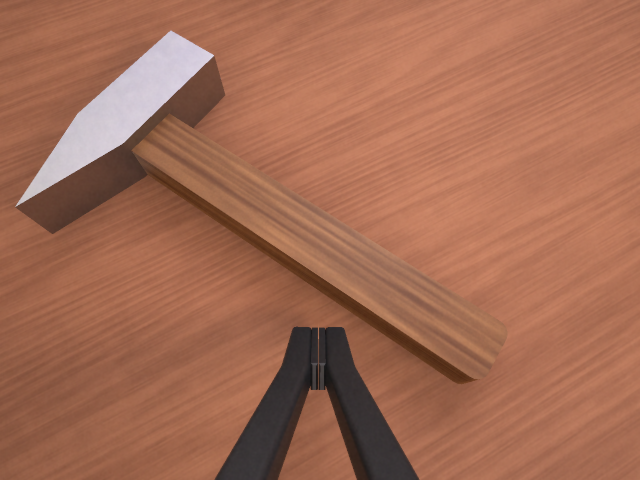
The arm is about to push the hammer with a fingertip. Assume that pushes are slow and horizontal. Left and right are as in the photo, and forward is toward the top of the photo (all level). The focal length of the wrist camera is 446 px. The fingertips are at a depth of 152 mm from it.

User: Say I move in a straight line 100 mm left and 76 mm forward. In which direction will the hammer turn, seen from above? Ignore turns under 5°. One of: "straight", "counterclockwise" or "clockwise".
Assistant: clockwise
